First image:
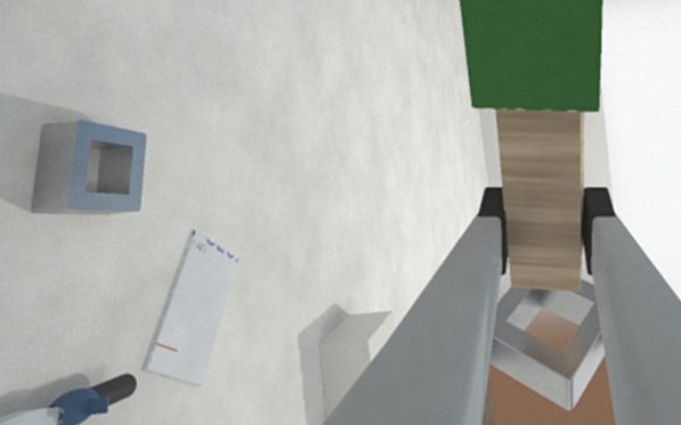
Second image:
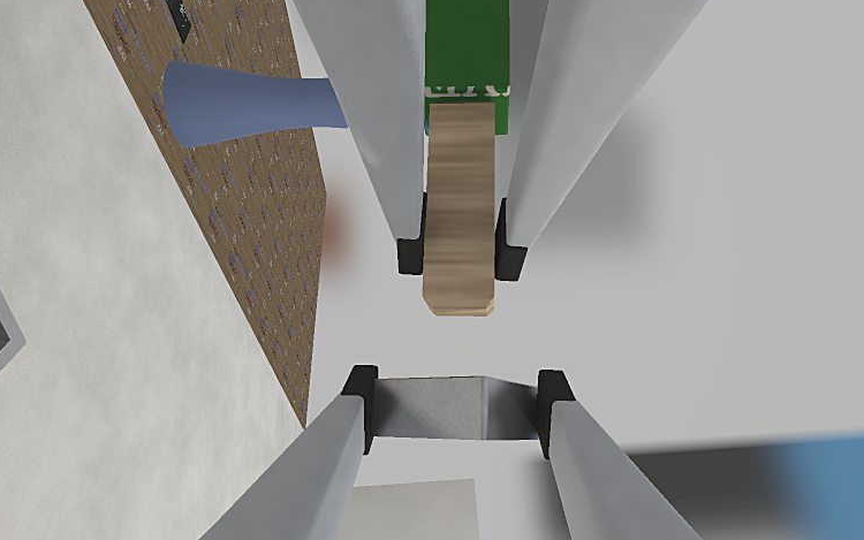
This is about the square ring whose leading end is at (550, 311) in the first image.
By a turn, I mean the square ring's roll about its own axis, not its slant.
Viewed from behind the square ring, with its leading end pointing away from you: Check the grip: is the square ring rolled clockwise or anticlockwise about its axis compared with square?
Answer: Anticlockwise

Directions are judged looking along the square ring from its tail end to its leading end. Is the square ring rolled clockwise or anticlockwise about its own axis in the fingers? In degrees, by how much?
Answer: Anticlockwise, 30°

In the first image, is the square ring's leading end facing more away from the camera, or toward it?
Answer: Toward

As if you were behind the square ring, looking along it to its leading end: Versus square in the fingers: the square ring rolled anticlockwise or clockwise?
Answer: Anticlockwise
